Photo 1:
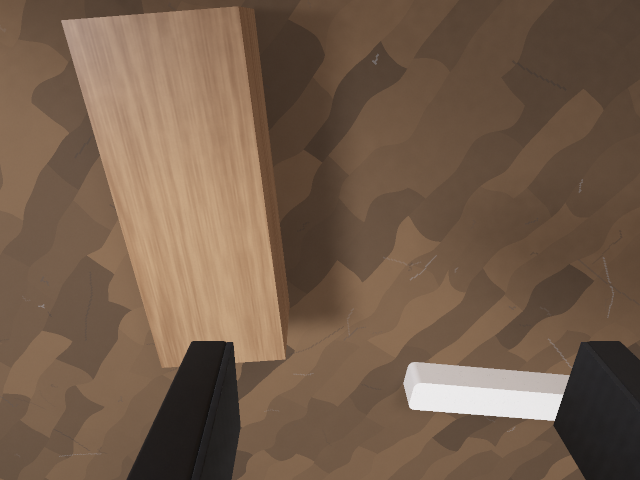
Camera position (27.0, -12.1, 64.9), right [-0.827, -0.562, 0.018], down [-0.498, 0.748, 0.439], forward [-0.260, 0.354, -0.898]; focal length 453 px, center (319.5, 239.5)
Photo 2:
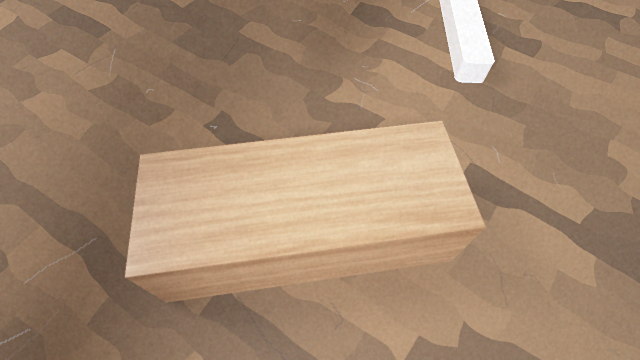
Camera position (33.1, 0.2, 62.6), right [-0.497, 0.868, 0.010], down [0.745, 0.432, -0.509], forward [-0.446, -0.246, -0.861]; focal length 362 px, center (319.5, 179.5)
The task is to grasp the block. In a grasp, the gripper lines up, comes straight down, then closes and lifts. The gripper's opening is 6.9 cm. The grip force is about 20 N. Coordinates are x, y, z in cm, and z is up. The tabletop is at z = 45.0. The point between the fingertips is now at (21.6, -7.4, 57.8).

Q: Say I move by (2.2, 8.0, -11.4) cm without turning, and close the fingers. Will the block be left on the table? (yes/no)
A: no

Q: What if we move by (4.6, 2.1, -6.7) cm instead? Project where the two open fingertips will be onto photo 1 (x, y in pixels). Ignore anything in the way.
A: (113, 219) and (322, 220)

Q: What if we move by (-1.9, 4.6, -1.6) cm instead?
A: (225, 472) and (463, 471)

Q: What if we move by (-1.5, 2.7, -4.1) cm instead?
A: (253, 366) and (469, 366)
